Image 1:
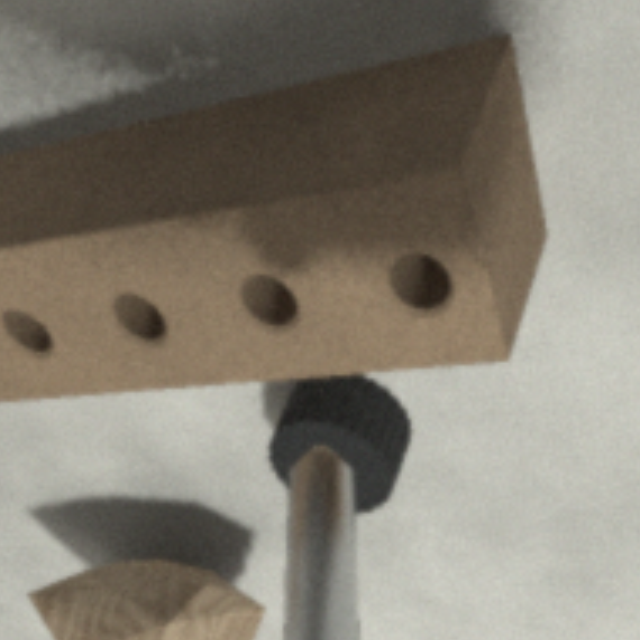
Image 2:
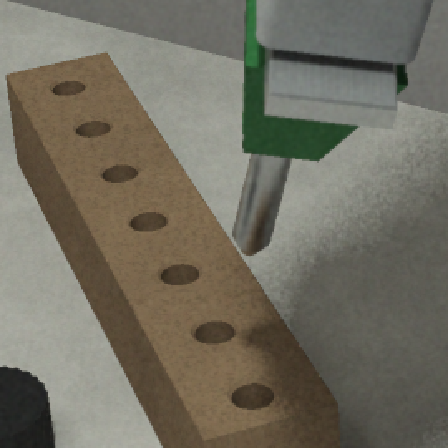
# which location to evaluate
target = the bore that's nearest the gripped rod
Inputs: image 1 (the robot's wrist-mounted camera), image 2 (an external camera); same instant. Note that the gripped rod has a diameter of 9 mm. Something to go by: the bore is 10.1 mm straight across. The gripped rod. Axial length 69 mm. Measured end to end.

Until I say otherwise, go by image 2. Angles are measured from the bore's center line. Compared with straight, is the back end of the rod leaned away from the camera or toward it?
Toward the camera

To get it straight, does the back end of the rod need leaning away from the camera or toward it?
Away from the camera

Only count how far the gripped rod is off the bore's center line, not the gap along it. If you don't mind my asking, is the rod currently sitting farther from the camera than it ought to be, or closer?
farther

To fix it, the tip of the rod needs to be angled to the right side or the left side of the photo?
It needs to be angled to the right side.

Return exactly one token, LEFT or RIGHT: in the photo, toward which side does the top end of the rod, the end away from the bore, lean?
RIGHT

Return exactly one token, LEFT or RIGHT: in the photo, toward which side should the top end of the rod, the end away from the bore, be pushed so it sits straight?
LEFT

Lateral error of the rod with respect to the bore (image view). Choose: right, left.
Right
